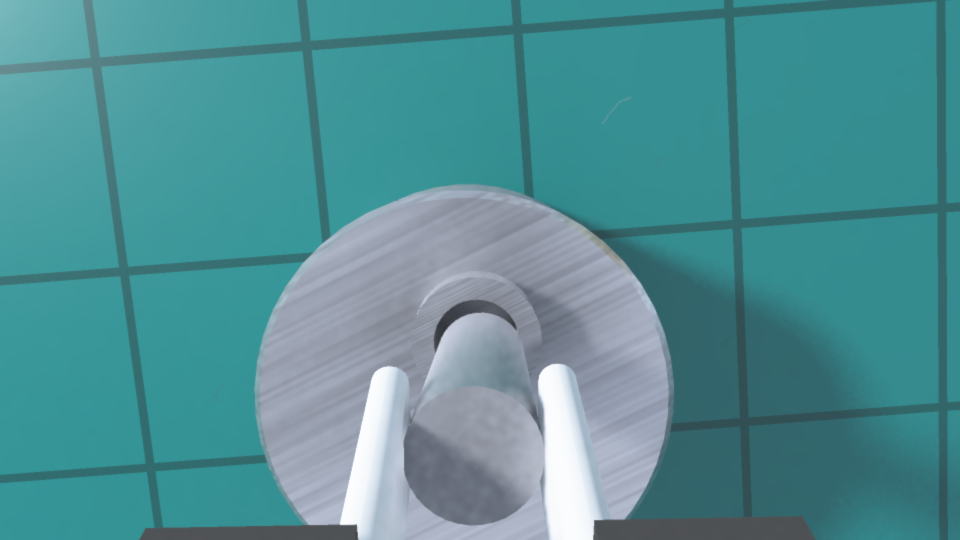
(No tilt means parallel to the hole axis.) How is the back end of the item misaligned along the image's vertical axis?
Tilted up
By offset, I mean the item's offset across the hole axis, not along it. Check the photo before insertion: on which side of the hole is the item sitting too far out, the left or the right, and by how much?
The right, 0.7 mm
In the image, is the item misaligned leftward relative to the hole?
No
